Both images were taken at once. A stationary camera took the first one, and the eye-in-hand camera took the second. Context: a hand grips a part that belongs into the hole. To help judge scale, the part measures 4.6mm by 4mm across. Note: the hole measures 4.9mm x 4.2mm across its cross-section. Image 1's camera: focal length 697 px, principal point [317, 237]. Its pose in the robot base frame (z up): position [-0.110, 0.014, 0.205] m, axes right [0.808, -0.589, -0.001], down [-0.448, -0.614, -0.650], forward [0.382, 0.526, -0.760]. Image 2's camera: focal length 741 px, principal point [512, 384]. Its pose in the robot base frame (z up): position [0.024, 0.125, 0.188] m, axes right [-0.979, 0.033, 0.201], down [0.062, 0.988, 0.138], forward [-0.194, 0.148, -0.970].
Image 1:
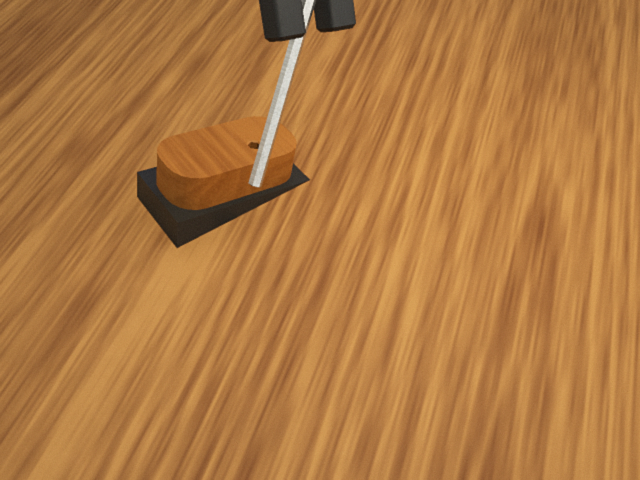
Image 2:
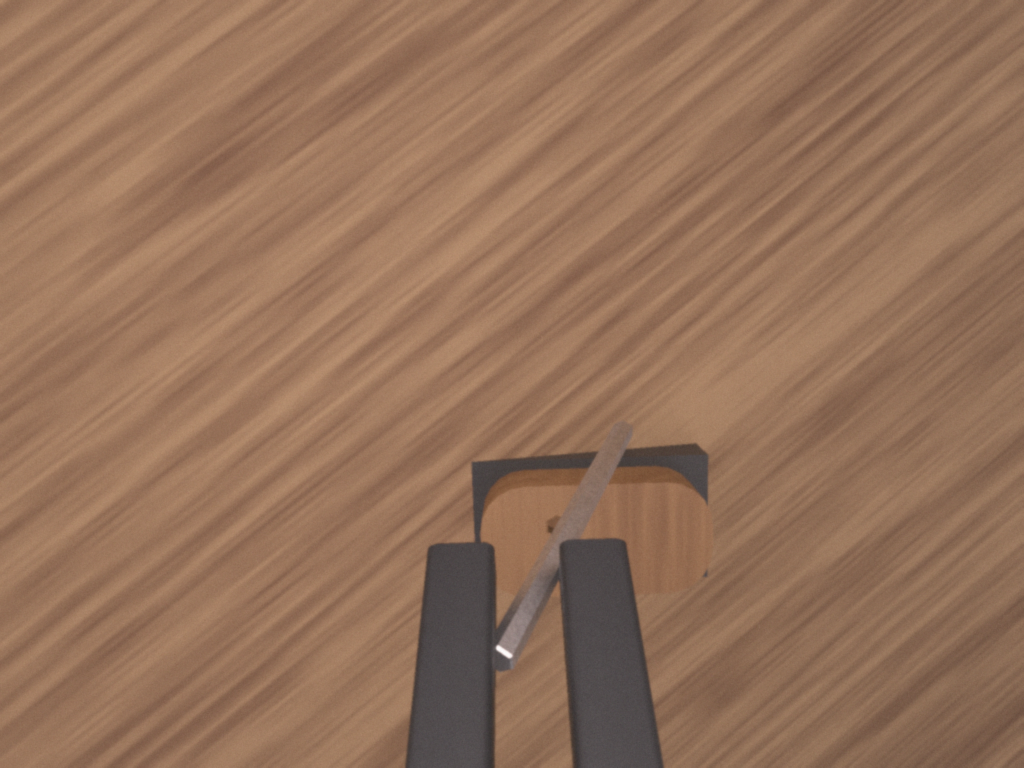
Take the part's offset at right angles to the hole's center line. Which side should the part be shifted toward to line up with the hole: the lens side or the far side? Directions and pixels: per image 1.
the far side
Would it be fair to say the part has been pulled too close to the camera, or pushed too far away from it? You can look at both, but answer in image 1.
pulled
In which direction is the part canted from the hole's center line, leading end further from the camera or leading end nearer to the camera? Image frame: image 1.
Nearer
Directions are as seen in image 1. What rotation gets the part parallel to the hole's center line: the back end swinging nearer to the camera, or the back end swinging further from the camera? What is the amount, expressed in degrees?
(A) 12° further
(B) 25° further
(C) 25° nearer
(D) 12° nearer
C
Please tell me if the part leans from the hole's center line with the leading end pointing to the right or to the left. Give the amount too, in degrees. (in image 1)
8° left
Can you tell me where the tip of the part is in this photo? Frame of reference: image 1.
[254, 185]
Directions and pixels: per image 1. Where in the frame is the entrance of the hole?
[254, 144]
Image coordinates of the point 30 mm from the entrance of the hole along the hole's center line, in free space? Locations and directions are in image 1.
[264, 71]
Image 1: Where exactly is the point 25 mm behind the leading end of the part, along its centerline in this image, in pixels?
[275, 113]
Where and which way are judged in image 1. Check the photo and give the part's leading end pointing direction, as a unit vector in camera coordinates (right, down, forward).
[-0.30, 0.91, 0.28]
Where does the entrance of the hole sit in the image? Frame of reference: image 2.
[557, 527]
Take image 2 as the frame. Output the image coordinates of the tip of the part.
[623, 429]
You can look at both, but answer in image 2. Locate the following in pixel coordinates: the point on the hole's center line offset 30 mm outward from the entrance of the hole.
[565, 582]
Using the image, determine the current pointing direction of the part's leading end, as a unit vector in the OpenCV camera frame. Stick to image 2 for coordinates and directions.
[0.36, -0.38, 0.85]
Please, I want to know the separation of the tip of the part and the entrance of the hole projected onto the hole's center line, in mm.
2.4
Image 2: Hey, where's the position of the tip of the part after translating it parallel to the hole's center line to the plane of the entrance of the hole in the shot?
[622, 426]
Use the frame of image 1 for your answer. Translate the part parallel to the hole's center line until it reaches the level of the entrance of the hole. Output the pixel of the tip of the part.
[253, 191]
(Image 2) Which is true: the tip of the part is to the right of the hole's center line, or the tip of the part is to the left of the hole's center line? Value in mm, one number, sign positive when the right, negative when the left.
20.9
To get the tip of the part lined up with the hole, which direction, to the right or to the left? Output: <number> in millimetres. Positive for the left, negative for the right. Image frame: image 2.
20.9
